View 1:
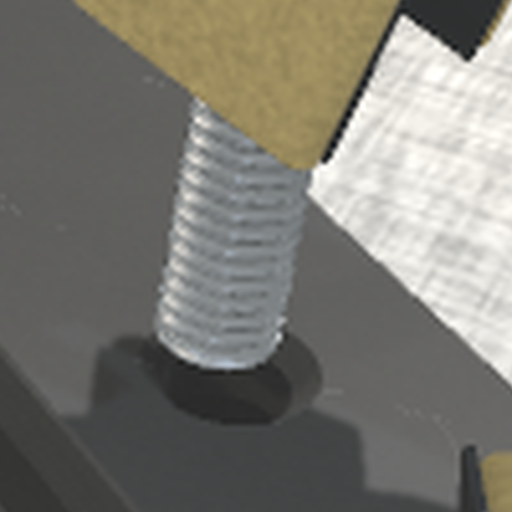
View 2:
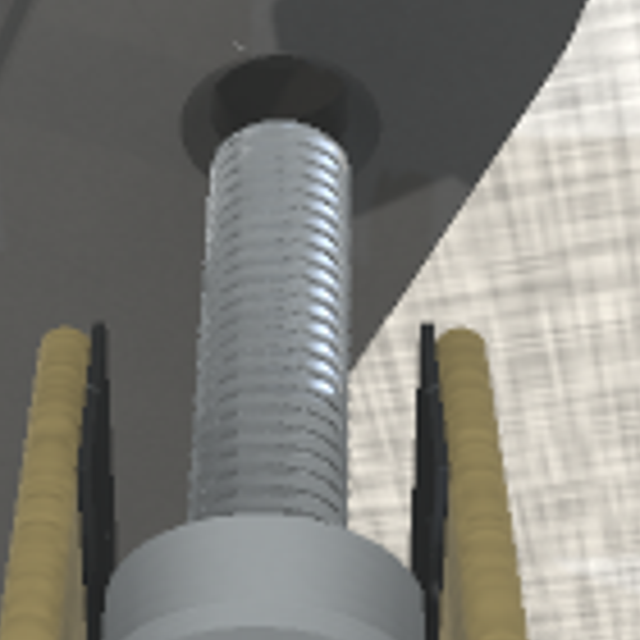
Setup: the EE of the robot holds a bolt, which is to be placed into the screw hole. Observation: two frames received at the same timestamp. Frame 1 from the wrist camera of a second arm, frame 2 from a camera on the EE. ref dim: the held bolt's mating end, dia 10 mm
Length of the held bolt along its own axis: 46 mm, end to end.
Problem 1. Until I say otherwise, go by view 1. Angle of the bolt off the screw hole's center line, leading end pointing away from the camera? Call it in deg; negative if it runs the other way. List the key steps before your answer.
If it were straight, the bolt would be seen about 54° from end-on
It's seen about 55° from end-on
Its rear end leans 55 - 54 = 1° away from the camera, so its leading end points towards the camera
Answer: -1

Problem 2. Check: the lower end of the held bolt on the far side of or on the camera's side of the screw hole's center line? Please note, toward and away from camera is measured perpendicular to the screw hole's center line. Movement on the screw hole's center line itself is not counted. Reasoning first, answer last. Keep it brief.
View 1: leading end at (215, 334), screw hole at (231, 367)
View 2: leading end at (280, 168), screw hole at (280, 128)
Let g be the gap along the axis, d the offset away from view 1's camera, and s the offset to the right in view 1
s ≈ -1.6 mm
In view 1 it looks 2.3 mm out along the axis: 0.8 g + 0.6 d = 2.3
In view 2 it looks 0.0 mm across the axis (right is positive): -0.88 d - 0.48 s = 0.0
Solving: g = 2.2 mm, d = 0.9 mm
Answer: Far side

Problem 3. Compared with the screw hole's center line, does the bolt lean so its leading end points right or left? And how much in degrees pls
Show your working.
Leading end at (215, 334)
10 mm back along its center line: (236, 227)
If it were straight, that would be at (232, 228)
The difference has a component of 3.2 px right
At about 13.32 px/mm, that's 3.2 / 13.32 = 0.2 mm
Its rear end leans asin(0.2 / 10) = 1° that way, so its leading end points left
Answer: Left, 1°

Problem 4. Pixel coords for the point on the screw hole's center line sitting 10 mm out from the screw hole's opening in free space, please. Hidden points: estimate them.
(248, 263)

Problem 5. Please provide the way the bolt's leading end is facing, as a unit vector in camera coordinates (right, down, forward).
[-0.14, 0.80, 0.59]

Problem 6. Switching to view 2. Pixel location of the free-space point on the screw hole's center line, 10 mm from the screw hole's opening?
(281, 227)

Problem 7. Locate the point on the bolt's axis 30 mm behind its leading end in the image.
(268, 500)

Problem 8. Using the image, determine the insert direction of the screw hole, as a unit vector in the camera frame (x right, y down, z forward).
[0.00, -0.71, 0.71]

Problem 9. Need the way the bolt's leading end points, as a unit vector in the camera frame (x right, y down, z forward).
[0.03, -0.70, 0.71]

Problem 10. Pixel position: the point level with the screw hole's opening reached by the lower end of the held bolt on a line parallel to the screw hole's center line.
(280, 147)

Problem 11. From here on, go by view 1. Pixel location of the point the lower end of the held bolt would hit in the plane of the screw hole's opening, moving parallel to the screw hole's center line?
(212, 357)

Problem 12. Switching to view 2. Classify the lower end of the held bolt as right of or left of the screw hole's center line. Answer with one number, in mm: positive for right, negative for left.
0.0
